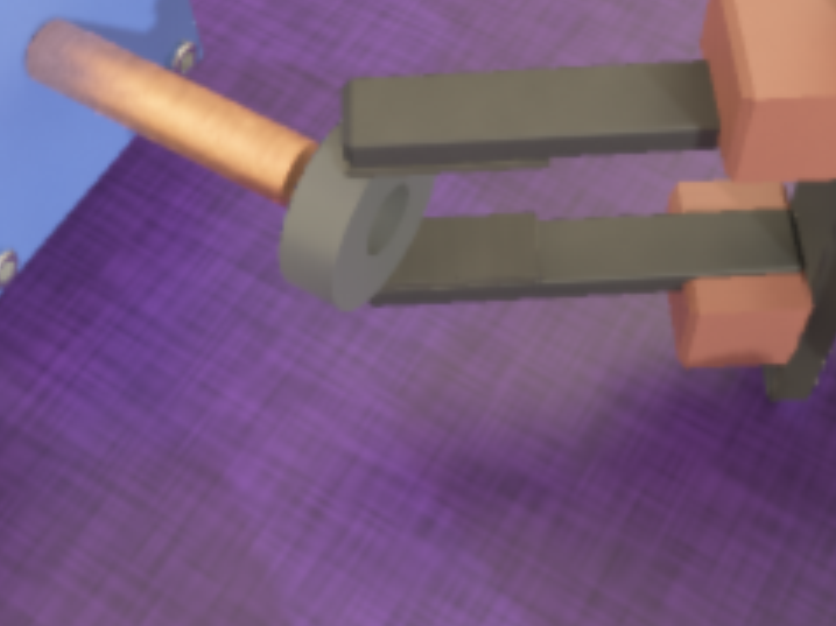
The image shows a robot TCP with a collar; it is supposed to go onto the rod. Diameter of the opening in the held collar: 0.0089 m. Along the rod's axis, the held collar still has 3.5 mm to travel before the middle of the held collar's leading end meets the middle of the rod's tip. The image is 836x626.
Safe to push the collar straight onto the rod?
Yes. It's lined up and straight, so guide it straight on.
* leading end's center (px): (334, 193)
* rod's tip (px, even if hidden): (310, 179)
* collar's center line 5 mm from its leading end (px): (371, 211)
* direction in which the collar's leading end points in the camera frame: [-0.86, -0.40, 0.32]
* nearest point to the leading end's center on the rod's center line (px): (335, 192)
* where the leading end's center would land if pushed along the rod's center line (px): (309, 181)
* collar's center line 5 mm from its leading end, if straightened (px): (371, 211)
